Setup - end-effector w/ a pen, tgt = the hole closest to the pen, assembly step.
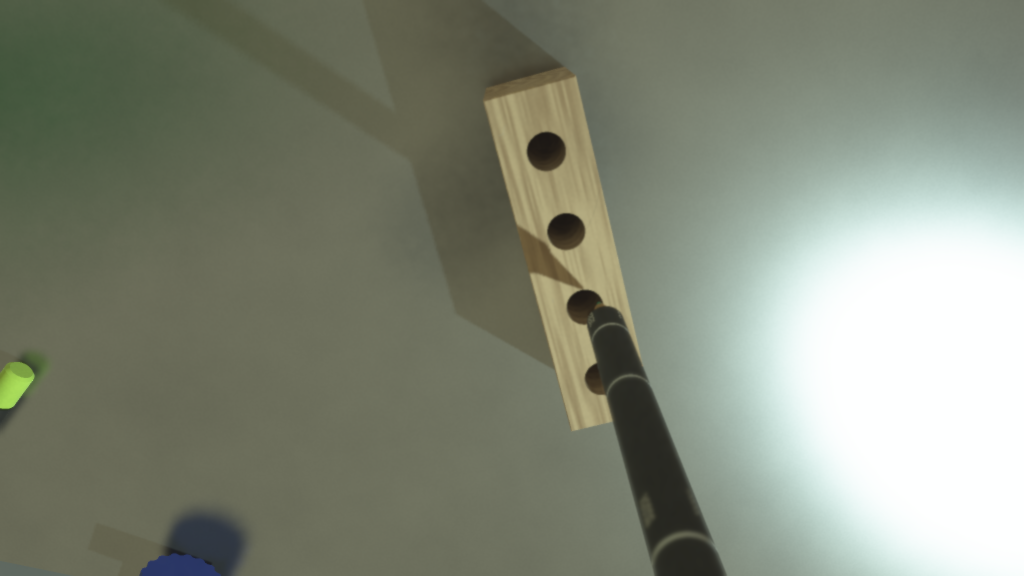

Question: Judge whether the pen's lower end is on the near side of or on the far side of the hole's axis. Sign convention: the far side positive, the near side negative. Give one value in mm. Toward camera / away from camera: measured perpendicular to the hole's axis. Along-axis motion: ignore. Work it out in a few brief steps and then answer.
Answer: Leading end at [598, 303], hole at [584, 307]
Gap along the axis ≈ 4.9 mm
Pushed straight in, it lands at [596, 297]
Its miss has a component of 5.6 px to the near side
Scale that way ≈ 3.44 px/mm
Offset = 5.6 / 3.44 = 1.6 mm
Answer: -1.6
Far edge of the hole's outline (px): [590, 323]
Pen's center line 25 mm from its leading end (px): [610, 337]
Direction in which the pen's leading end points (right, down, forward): [0.00, -0.31, 0.95]
